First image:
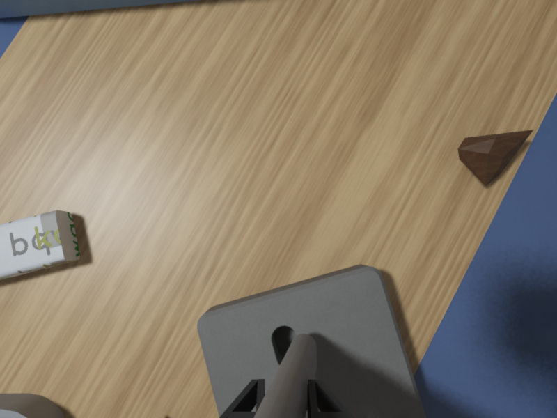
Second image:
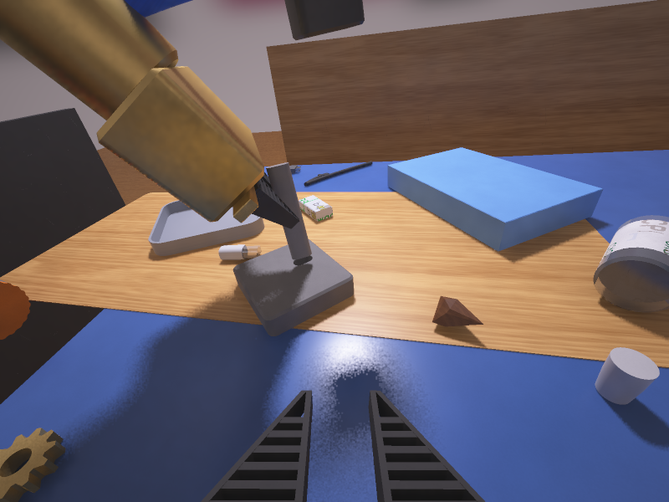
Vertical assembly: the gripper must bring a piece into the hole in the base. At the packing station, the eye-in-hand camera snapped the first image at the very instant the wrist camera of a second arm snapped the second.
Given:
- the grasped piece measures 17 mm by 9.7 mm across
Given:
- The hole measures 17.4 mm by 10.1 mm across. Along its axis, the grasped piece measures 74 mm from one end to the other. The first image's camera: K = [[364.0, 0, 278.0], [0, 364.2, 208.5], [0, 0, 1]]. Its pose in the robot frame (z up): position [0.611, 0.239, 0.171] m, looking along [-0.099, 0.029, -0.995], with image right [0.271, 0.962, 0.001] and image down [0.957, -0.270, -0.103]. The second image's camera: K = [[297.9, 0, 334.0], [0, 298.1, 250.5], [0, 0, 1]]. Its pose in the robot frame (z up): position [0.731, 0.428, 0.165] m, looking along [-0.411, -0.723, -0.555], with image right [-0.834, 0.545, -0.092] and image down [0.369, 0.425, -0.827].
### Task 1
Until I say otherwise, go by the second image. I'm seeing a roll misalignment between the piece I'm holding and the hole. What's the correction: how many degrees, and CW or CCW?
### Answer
16° CCW
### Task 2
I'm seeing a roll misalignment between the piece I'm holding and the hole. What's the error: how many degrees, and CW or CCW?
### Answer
16° CW
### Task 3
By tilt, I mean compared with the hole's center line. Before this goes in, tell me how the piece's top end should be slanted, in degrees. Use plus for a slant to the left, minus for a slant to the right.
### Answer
-4°
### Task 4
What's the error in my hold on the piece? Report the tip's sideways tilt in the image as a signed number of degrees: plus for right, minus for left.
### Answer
4°
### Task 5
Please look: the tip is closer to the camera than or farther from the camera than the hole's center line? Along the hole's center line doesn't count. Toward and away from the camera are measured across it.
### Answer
closer
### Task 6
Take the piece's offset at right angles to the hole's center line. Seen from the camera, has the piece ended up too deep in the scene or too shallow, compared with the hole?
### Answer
Too shallow
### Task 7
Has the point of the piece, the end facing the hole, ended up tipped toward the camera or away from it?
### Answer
Toward the camera
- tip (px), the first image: (303, 356)
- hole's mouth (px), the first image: (286, 347)
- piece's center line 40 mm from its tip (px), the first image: (285, 407)
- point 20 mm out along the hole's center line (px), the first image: (287, 363)
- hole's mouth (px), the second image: (302, 260)
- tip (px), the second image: (302, 255)
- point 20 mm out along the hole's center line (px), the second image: (299, 240)
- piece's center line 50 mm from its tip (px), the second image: (286, 197)
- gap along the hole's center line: 8.8 mm
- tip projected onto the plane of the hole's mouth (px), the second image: (303, 264)
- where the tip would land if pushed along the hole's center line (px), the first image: (302, 349)
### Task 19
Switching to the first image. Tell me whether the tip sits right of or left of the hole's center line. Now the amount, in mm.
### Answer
right, 6.2 mm
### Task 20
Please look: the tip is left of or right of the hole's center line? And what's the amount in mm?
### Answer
right, 6.2 mm
